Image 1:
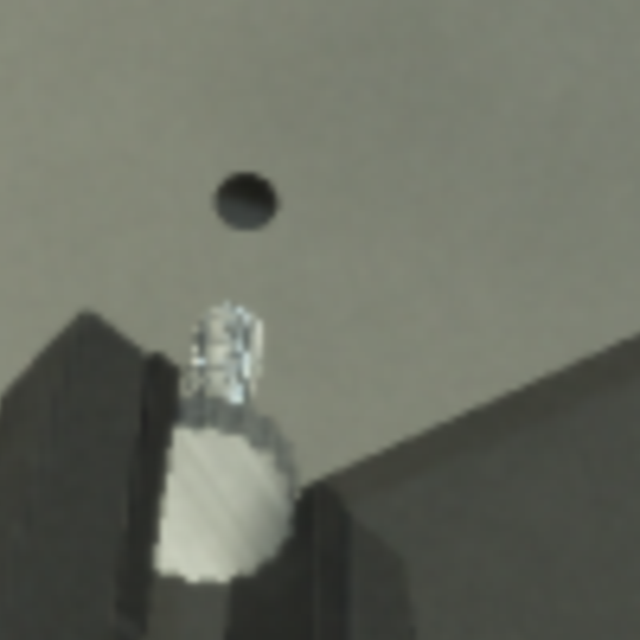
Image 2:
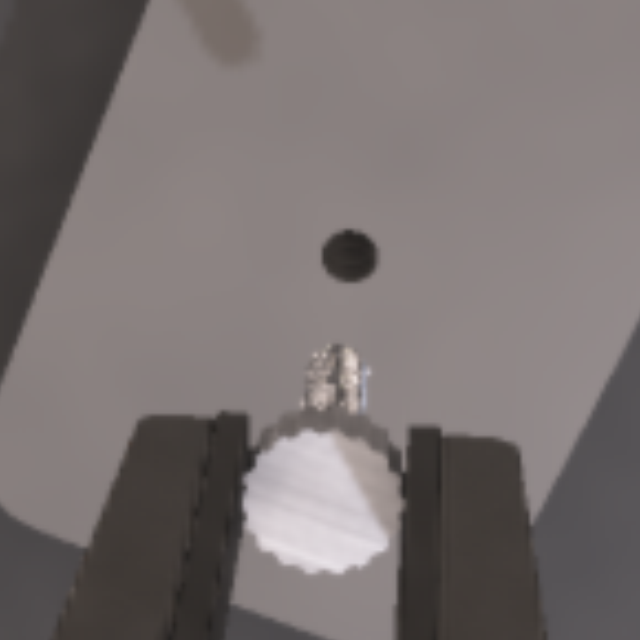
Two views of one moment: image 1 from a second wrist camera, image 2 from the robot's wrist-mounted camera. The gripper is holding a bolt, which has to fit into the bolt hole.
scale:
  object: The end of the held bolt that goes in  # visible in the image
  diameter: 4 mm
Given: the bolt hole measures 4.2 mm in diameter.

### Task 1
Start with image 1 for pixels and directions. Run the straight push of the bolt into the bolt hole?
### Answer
Yes. It's lined up and straight, so push it straight in.
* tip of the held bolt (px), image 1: (230, 332)
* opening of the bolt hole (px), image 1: (245, 202)
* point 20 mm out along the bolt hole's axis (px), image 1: (228, 345)
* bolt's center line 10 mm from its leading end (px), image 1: (216, 421)
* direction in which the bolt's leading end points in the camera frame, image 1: [0.14, -0.41, 0.90]
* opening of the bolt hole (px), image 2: (349, 256)
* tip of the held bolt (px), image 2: (337, 371)
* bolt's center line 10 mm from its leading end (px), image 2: (330, 438)
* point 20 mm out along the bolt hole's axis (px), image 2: (336, 380)
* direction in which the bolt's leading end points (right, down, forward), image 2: [0.11, -0.33, 0.94]
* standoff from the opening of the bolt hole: 18.5 mm
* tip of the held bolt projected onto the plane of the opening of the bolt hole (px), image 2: (350, 257)
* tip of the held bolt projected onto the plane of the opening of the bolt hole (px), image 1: (246, 201)
